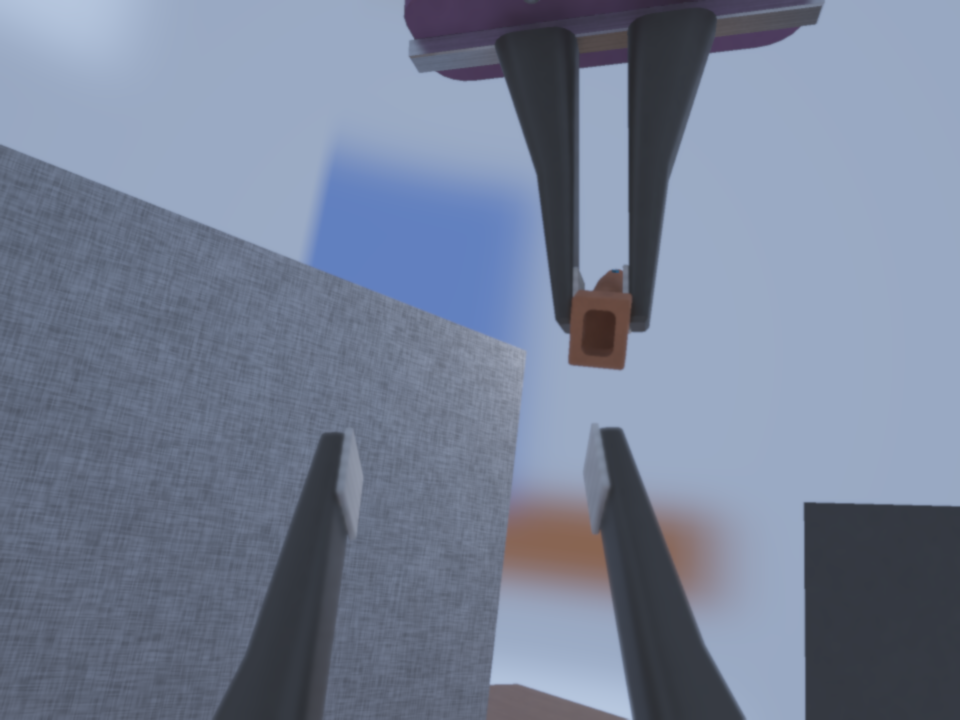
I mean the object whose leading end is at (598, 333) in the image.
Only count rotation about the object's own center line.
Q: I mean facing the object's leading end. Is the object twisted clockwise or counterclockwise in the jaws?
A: clockwise
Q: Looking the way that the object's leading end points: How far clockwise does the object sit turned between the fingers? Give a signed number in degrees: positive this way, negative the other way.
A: -7
